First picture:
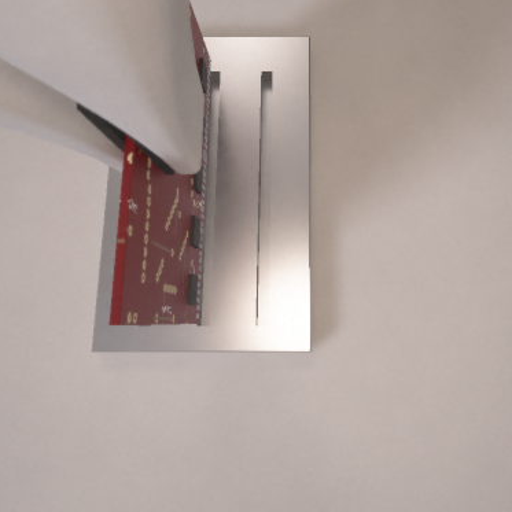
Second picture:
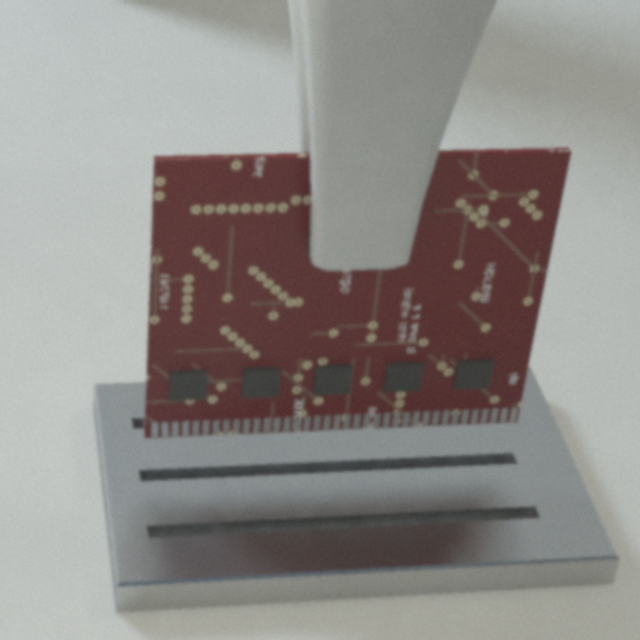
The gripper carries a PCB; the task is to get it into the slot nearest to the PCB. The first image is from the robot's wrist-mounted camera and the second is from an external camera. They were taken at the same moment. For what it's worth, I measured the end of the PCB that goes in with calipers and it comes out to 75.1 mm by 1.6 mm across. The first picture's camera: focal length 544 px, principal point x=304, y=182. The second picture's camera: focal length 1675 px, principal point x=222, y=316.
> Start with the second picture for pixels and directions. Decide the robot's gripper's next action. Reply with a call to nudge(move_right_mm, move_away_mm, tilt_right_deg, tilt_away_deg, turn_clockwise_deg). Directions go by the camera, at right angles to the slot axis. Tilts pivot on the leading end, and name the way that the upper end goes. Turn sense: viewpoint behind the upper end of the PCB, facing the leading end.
nudge(0.4, -0.2, 0, 0, 0)
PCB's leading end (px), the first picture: x=202, y=184
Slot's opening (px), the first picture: x=209, y=191
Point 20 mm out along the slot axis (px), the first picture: x=196, y=173
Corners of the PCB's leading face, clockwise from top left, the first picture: x=205, y=65, x=211, y=65, x=199, y=317, x=193, y=317
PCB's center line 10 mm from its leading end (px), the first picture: x=195, y=174
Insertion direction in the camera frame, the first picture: [0.00, 0.25, 0.97]
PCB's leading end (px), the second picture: x=332, y=428
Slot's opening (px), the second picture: x=330, y=466
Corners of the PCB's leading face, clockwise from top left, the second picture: x=151, y=433, x=507, y=418, x=509, y=423, x=152, y=439
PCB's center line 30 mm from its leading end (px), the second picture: x=347, y=304
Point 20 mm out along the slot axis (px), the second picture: x=339, y=388
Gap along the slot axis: 9.7 mm
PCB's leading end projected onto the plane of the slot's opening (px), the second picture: x=328, y=466
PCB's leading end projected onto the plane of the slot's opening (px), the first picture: x=208, y=192

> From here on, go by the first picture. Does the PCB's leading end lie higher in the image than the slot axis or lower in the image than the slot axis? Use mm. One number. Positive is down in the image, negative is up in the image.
0.4
